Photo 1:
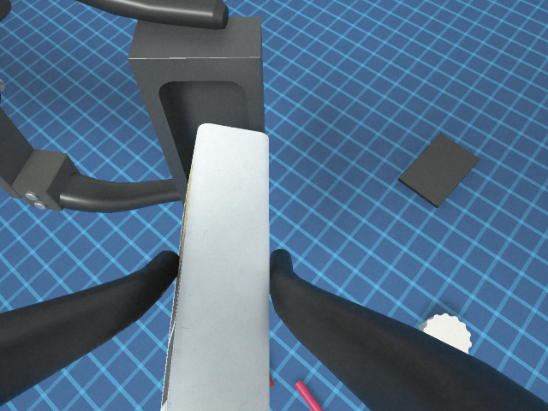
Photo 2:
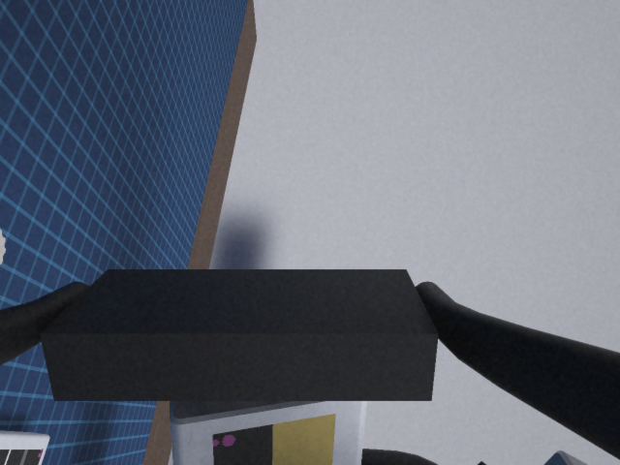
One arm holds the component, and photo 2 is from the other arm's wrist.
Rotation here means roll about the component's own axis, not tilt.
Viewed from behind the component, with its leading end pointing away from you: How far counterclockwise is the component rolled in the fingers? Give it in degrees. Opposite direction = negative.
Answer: -16

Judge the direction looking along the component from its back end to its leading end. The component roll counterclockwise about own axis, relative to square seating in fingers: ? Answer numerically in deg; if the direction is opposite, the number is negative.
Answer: -16

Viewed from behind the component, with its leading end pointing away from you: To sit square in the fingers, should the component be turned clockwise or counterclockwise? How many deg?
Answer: Counterclockwise, 16°
